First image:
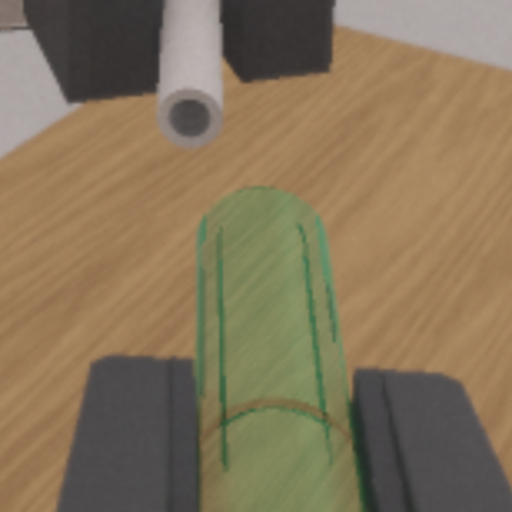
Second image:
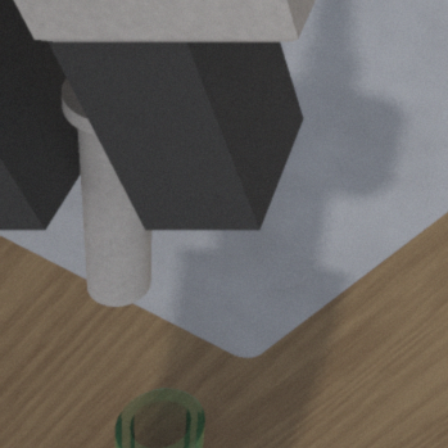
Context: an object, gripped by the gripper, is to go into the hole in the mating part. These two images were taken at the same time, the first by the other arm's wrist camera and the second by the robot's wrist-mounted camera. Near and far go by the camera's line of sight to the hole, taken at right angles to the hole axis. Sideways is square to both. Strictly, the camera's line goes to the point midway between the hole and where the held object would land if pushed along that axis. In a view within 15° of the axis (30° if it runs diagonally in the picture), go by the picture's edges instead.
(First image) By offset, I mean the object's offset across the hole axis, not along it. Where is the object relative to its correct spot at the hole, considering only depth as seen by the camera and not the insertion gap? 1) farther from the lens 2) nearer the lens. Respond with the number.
1
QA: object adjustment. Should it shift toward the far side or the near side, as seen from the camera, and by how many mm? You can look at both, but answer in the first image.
Near side, 2.8 mm
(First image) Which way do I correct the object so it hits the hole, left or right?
right
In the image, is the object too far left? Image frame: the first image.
Yes
